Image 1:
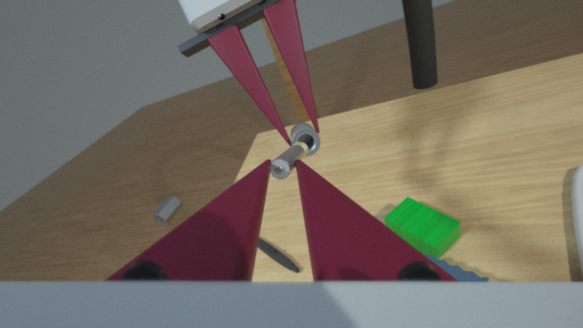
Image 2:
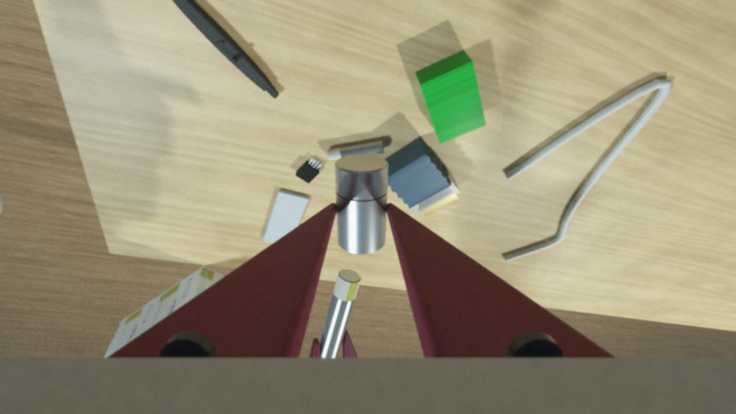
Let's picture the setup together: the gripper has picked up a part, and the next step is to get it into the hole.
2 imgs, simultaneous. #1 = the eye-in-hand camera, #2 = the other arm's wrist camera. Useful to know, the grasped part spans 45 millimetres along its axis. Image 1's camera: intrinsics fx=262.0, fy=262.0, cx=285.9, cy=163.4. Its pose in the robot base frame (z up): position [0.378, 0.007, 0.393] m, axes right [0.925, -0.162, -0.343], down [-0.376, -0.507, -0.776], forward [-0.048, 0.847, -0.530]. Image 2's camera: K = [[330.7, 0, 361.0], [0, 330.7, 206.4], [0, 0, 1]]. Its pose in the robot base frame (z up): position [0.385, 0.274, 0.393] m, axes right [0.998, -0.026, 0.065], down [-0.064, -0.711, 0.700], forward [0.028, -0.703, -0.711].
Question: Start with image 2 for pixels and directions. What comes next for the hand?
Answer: Tilt the part's back end 15° to the right and 7° further from the camera, pivoting on its leading end. Shift the part 5.2 mm to the right and 0.9 mm further from the camera. Then guide it straight in.
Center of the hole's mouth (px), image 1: (306, 142)
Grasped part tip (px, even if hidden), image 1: (300, 149)
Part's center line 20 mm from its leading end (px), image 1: (292, 157)
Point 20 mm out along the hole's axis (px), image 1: (308, 148)
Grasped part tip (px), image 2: (349, 275)
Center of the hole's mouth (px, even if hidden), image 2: (361, 240)
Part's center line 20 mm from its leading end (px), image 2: (339, 311)
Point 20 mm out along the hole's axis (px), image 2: (361, 278)
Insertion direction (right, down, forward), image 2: [0.00, -0.89, -0.45]
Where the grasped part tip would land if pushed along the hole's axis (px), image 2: (349, 242)
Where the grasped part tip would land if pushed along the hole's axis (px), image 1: (298, 144)
